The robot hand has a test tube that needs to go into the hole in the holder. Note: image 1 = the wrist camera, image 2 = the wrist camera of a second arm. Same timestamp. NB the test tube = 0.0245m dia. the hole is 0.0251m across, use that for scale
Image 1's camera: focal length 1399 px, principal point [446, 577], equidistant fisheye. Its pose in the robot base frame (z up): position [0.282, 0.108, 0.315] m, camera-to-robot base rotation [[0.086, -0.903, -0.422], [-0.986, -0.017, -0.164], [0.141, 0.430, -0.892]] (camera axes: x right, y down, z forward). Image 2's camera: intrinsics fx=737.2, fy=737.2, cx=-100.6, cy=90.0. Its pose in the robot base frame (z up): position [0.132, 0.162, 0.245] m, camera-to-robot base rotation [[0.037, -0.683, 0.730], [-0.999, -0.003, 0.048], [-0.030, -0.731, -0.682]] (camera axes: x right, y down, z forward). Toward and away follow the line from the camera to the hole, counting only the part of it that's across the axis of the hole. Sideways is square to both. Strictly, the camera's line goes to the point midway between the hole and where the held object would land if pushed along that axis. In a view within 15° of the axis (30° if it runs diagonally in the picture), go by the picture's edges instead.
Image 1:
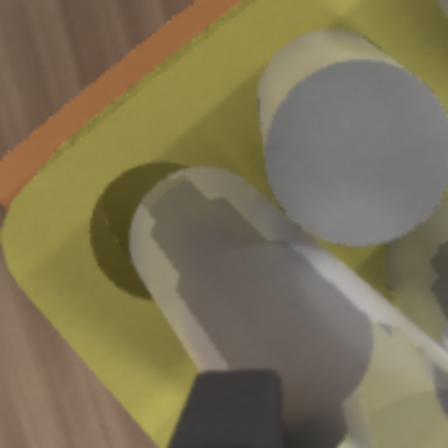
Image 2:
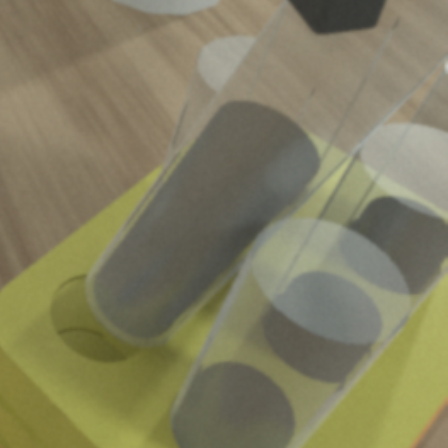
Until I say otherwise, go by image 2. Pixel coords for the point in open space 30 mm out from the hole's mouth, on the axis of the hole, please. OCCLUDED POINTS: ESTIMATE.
[120, 247]

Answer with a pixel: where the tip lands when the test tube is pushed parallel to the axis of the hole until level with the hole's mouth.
[126, 313]

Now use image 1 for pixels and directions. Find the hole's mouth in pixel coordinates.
[160, 232]

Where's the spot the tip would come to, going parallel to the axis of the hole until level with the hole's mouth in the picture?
[200, 229]

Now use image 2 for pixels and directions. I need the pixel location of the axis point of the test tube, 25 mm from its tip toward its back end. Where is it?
[175, 248]

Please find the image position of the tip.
[130, 302]

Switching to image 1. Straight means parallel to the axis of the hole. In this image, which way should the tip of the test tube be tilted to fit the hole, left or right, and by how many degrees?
Right, 13 degrees

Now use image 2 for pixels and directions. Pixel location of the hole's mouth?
[99, 316]

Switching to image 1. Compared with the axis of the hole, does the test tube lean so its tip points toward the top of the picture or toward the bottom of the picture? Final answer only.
up

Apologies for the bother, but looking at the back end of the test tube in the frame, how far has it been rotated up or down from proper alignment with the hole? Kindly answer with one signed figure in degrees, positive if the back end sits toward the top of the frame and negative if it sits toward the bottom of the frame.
-3°

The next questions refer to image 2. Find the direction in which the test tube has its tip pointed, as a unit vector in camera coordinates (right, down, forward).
[-0.20, 0.69, 0.69]

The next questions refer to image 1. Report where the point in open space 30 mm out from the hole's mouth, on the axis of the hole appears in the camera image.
[150, 271]

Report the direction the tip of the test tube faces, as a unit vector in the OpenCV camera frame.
[-0.36, -0.45, 0.82]

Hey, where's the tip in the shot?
[199, 235]

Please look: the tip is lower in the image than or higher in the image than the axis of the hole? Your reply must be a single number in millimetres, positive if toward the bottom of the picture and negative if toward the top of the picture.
-0.2

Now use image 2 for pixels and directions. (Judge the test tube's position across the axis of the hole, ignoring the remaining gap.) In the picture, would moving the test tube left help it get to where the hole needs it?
Yes

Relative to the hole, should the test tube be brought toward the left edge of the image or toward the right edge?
It should be brought toward the left edge.
